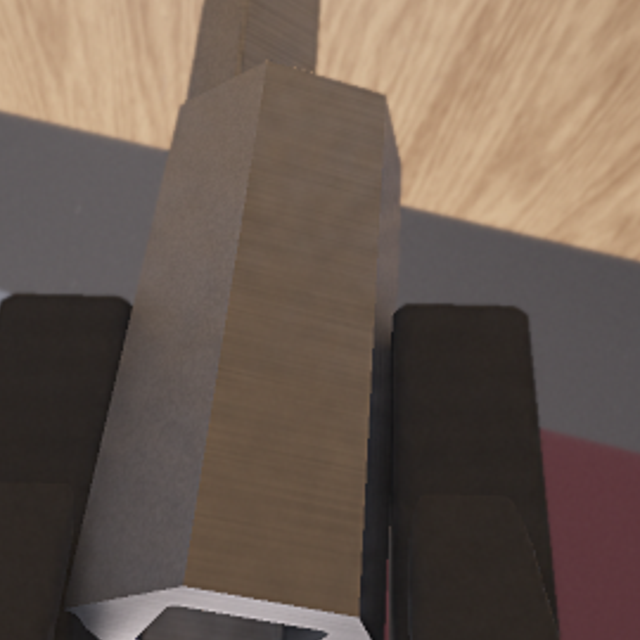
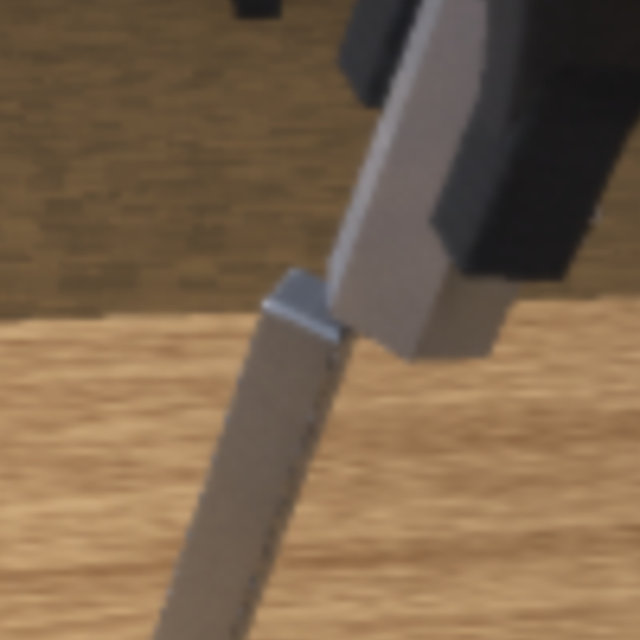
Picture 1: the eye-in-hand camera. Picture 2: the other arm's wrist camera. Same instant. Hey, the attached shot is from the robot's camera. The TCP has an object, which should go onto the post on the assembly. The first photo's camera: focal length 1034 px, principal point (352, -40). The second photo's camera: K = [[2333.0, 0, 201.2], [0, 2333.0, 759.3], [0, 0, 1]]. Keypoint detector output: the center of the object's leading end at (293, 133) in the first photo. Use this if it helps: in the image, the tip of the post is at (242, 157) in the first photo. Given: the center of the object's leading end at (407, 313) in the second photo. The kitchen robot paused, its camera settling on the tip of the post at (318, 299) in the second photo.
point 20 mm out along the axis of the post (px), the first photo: (216, 369)
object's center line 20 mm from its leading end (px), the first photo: (264, 357)
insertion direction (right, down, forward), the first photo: [0.03, -0.72, 0.70]
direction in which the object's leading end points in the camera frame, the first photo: [0.06, -0.70, 0.72]
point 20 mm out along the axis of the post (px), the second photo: (375, 136)
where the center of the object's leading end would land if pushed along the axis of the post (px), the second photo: (399, 332)
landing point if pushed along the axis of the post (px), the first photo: (295, 110)
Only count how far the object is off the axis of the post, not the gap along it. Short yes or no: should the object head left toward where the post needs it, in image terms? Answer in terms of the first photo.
Yes
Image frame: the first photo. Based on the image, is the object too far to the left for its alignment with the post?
No
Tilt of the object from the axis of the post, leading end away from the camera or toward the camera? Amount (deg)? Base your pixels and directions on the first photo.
1.3 degrees away
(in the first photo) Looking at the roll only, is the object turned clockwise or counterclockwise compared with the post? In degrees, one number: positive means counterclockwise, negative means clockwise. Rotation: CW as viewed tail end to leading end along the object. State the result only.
20.3
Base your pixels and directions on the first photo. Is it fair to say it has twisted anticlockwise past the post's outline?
Yes
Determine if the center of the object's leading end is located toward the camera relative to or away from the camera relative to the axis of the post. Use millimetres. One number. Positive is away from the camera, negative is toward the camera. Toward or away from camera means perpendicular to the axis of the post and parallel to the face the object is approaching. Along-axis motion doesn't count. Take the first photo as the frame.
-8
